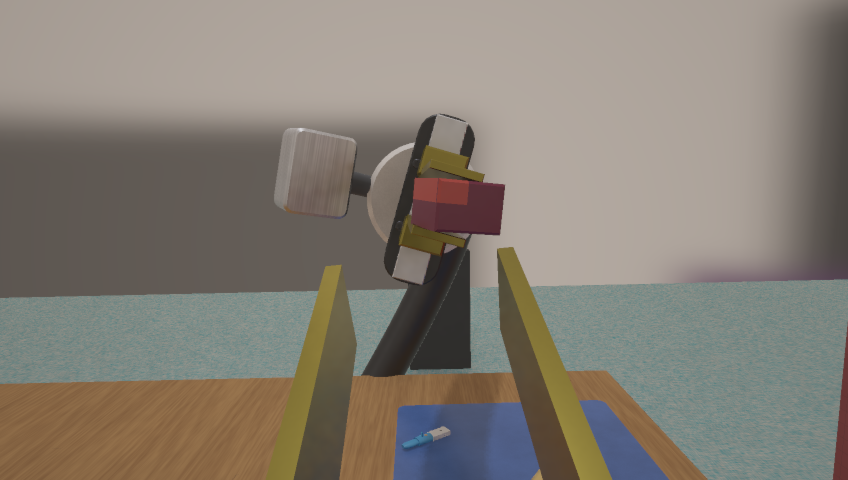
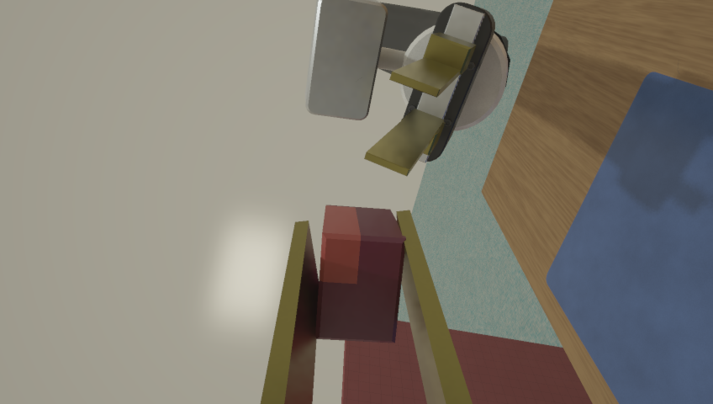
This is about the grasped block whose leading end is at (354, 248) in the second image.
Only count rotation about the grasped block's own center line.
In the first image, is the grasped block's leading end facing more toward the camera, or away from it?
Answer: Toward

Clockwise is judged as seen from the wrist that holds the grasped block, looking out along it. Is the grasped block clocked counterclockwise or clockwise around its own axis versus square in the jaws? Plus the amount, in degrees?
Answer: Clockwise, 11°

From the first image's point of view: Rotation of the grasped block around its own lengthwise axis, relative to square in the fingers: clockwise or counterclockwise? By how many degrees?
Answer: Counterclockwise, 11°

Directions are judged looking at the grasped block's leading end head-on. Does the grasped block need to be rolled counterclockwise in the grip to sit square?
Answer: No

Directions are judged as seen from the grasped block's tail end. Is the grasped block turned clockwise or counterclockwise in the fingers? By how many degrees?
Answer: Clockwise, 11°
